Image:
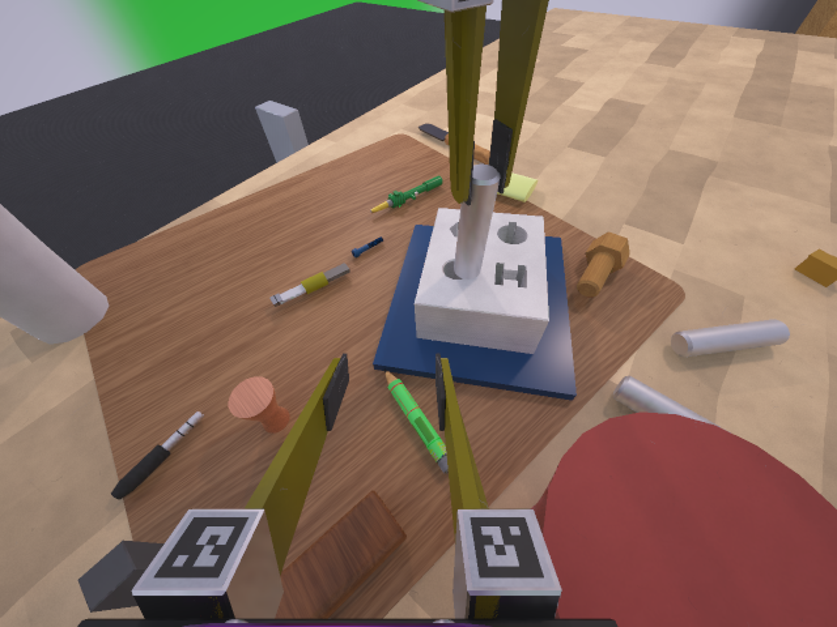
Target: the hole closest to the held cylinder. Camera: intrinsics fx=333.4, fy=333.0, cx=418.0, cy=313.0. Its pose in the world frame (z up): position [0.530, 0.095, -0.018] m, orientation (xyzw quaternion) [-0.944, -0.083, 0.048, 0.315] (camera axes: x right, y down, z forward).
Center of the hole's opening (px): (456, 268)
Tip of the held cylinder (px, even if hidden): (466, 271)
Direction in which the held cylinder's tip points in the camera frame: [0.01, 0.59, 0.81]
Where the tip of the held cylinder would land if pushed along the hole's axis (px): (466, 272)
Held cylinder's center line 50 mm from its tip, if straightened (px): (472, 216)

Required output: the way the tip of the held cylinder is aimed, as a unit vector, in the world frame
[-0.04, 0.02, -1.00]

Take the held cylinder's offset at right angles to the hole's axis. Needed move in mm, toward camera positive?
-2.5 mm

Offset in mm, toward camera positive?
2.5 mm

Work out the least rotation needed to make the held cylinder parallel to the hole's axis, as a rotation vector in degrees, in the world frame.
[-1, -2, 0]

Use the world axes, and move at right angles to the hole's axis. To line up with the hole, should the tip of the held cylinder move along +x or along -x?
-x
